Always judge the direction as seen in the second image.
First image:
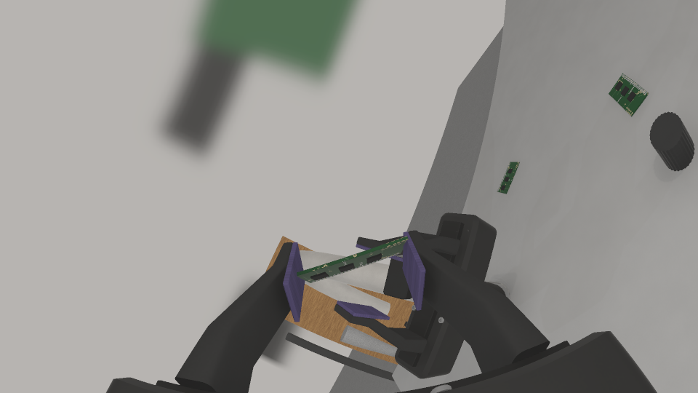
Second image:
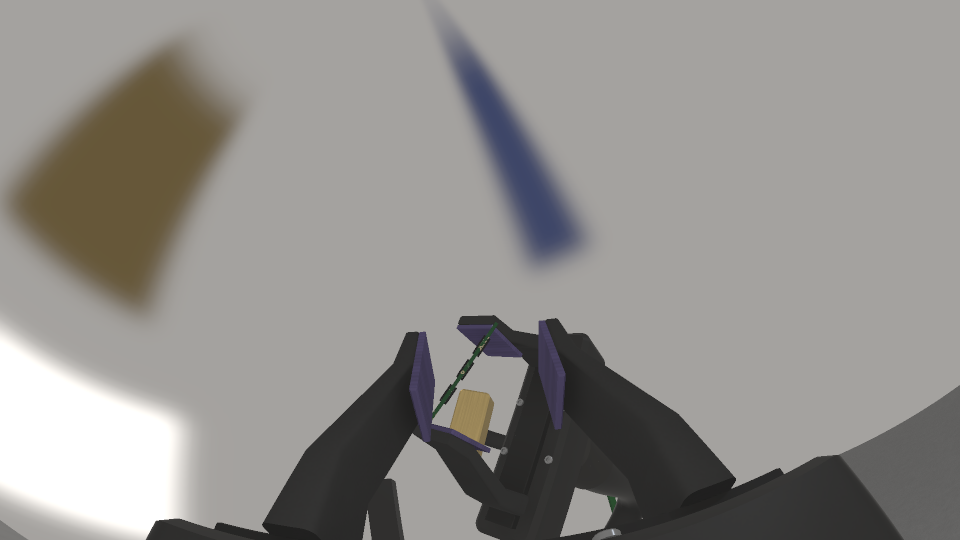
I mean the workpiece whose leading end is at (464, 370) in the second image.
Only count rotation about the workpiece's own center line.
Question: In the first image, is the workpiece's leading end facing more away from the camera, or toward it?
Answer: Away
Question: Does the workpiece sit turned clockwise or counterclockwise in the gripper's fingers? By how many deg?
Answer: Clockwise, 13°
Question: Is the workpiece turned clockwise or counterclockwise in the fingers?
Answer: Clockwise
